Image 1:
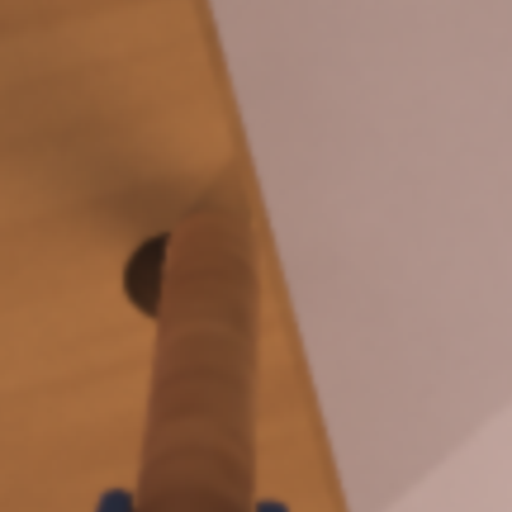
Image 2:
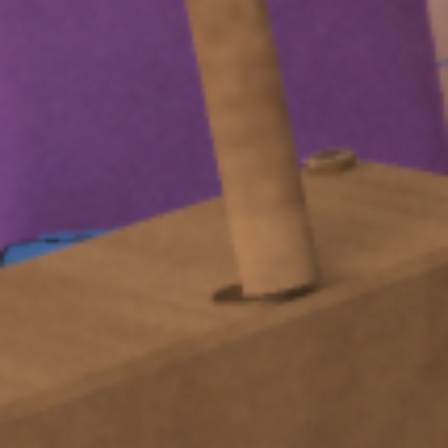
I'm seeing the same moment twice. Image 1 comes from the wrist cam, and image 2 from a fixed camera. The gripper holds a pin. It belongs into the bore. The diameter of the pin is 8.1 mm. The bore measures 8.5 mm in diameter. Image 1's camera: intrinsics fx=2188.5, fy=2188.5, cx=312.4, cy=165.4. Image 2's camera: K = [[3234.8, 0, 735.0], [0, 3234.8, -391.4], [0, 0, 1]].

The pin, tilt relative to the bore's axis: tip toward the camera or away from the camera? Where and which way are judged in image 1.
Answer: away
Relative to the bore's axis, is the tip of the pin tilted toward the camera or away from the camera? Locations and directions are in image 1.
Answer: away
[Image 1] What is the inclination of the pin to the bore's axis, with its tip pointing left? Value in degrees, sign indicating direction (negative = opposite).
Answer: -7.7
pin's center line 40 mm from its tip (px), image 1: (194, 503)
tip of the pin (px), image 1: (214, 253)
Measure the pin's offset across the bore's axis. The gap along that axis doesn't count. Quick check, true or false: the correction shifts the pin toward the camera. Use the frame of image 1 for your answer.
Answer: False
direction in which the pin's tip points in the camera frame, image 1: [-0.01, -0.39, 0.92]
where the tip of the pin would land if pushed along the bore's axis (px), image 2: (283, 291)
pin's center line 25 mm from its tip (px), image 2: (235, 47)
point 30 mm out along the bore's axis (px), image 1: (208, 457)
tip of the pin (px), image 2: (282, 285)
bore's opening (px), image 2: (251, 290)
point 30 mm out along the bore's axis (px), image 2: (204, 9)
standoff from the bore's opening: 0.7 mm
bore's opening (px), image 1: (172, 277)
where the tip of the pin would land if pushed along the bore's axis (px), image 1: (213, 250)
